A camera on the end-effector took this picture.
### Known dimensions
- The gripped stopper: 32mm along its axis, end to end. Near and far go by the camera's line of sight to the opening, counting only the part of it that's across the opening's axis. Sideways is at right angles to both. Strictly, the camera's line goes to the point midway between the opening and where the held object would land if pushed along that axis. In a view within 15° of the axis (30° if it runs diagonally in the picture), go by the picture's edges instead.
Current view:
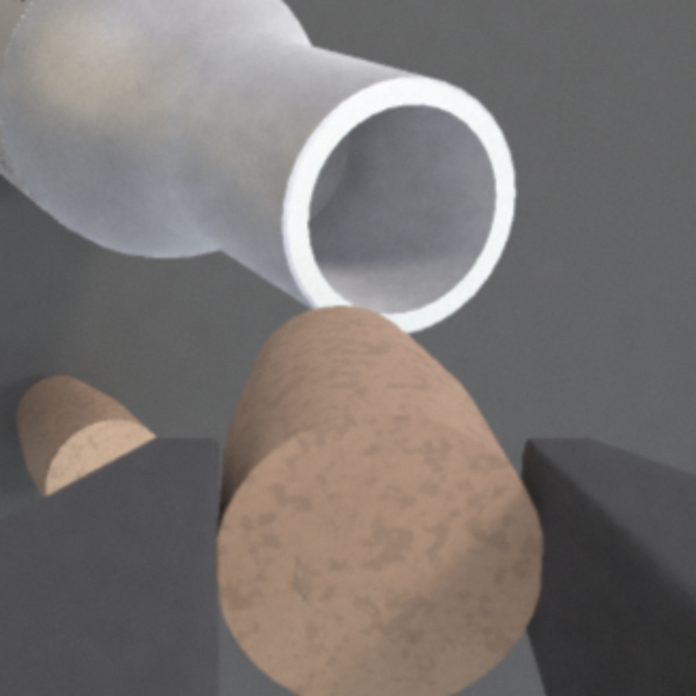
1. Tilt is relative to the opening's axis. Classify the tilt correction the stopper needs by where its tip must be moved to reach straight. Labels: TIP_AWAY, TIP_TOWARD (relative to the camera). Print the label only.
TIP_TOWARD

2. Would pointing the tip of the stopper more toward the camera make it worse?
No

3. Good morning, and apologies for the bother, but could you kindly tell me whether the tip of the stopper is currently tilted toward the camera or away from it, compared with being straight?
Away

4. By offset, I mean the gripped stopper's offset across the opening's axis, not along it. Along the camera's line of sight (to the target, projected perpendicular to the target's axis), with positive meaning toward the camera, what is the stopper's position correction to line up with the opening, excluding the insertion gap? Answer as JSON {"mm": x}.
{"mm": -4}

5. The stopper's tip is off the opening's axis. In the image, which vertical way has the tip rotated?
Up

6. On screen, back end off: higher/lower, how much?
Lower, 12°

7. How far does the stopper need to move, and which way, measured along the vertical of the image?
18 mm toward the top

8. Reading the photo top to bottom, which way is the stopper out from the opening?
Toward the bottom
